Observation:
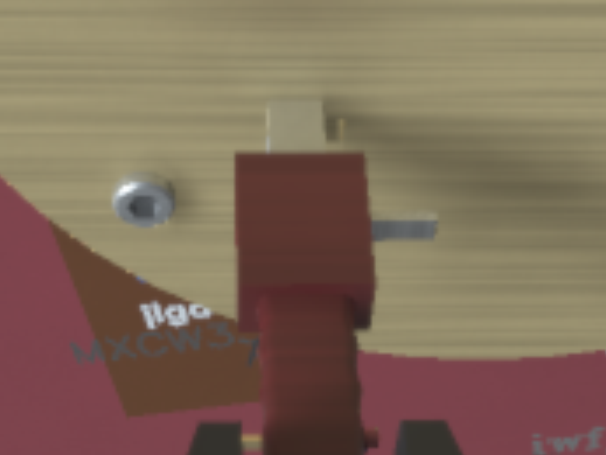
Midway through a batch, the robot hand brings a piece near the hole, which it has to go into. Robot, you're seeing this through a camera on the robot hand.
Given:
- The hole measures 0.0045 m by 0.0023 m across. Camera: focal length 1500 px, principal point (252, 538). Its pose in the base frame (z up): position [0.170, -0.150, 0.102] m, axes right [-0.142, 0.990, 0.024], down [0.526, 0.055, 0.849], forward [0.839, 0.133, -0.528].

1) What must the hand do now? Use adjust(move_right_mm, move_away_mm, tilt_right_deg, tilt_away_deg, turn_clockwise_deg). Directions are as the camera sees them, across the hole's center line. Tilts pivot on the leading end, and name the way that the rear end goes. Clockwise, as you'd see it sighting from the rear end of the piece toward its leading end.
adjust(1.2, 2.5, 0, 0, 0)

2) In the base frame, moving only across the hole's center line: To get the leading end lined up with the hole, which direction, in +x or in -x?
+x

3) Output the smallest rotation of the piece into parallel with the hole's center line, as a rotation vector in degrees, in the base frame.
[0, 0, 0]

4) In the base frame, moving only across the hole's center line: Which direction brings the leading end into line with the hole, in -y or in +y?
+y

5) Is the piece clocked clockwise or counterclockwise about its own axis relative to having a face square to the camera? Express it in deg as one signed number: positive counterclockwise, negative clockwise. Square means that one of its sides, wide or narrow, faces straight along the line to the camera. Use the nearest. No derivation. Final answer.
-5

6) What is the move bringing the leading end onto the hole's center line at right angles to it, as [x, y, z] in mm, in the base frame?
[2.2, 1.7, 0.0]

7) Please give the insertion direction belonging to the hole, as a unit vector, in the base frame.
[0.00, 0.00, -1.00]
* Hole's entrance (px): (312, 130)
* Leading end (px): (294, 109)
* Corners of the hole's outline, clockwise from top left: (282, 118), (345, 118), (342, 142), (281, 142)
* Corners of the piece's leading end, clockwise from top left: (267, 99), (323, 99), (321, 118), (266, 118)
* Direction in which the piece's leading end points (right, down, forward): [-0.02, -0.85, 0.53]

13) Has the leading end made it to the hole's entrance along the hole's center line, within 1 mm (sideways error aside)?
Yes
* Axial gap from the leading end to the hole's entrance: 0.4 mm
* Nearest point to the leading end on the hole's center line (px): (313, 134)
